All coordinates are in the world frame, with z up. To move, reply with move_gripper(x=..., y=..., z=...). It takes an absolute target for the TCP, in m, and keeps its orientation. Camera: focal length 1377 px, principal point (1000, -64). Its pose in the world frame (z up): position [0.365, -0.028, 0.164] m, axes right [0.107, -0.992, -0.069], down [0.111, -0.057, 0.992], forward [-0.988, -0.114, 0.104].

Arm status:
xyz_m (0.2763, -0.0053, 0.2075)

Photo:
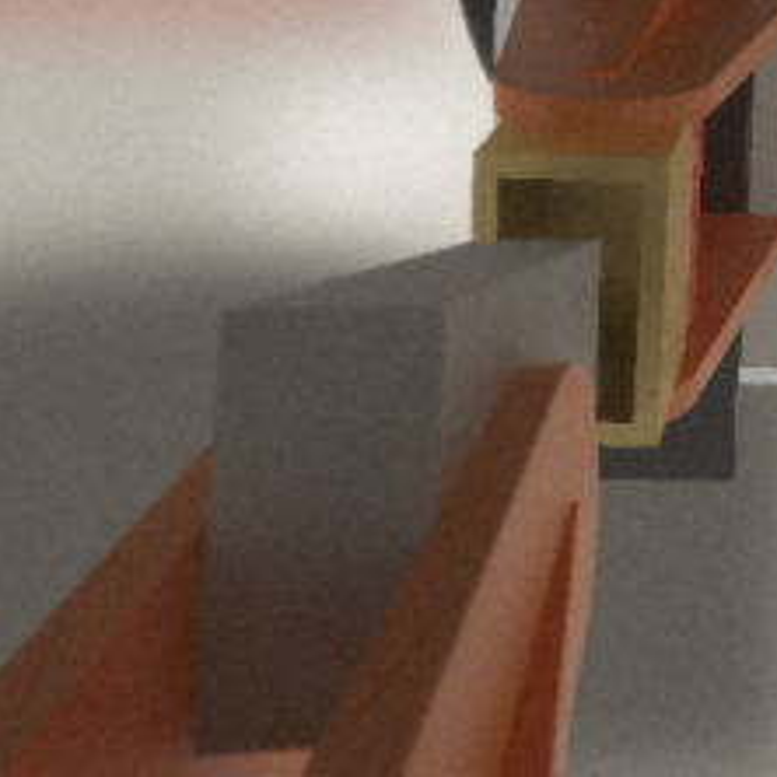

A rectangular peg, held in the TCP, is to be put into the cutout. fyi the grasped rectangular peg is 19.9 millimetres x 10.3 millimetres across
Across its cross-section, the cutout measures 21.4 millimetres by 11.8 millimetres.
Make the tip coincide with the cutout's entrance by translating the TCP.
move_gripper(x=0.2683, y=-0.0065, z=0.2051)
